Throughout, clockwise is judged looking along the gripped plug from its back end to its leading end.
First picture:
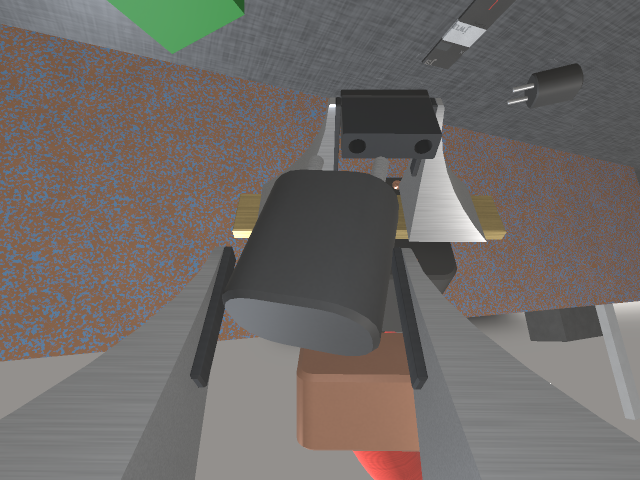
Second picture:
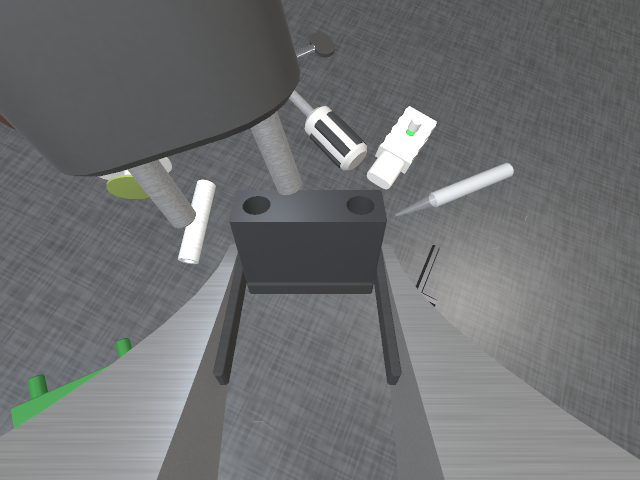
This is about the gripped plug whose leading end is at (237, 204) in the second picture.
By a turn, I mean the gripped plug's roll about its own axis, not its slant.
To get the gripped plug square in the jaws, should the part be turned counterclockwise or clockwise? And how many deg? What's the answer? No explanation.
Clockwise, 10°
